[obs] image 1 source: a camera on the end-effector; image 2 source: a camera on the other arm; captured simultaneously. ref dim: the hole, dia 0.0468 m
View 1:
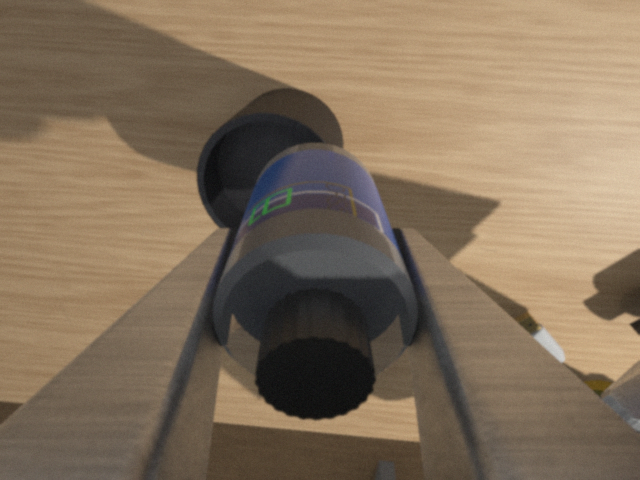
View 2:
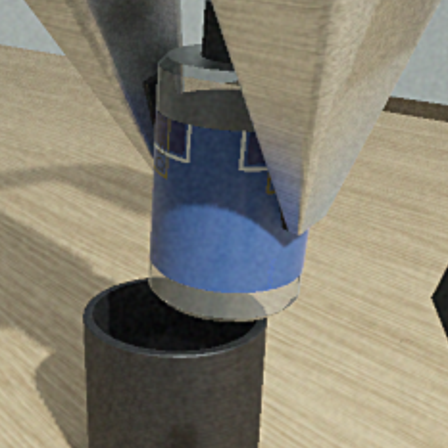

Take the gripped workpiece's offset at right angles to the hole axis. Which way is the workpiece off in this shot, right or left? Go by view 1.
It's off to the right.
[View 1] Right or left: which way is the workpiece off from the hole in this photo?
It's off to the right.
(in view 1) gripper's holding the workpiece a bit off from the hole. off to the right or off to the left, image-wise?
to the right
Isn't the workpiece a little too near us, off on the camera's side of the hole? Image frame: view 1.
Yes
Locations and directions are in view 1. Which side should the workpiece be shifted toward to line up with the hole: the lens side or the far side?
the far side
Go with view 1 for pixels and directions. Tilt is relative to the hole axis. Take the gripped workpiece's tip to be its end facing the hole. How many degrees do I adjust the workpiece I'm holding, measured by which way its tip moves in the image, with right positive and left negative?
4°
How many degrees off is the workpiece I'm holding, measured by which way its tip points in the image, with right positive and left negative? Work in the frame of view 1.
-4°
